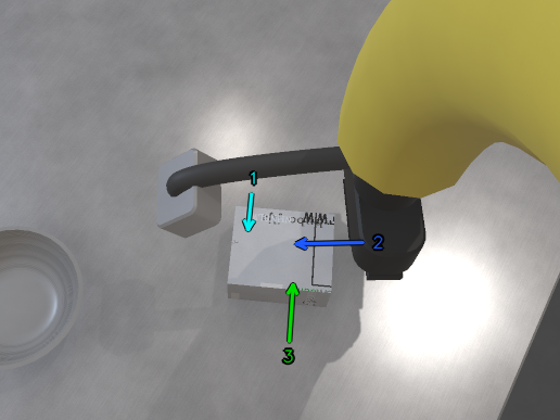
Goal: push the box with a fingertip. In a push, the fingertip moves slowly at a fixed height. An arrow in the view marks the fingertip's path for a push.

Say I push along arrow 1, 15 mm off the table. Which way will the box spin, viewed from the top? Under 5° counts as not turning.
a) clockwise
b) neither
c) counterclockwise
c
